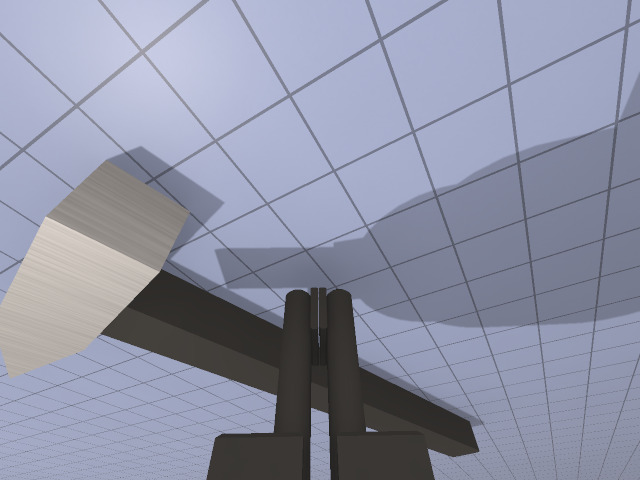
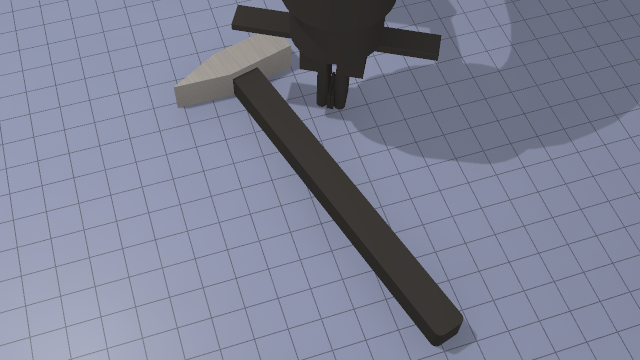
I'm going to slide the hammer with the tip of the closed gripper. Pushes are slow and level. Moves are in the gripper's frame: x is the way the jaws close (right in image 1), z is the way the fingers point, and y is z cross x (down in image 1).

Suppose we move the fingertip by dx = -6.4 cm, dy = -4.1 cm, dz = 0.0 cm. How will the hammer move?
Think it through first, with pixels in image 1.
The push goes from (318, 308) to (53, 210).
In image 1, it goes mostly left.
The center of mass is at (143, 308).
The push's line passes above the center of mass.
Pushing left, above the center of mass, turns it counterclockwise.
Answer: It slides, and turns counterclockwise by about 35° (seen from above).
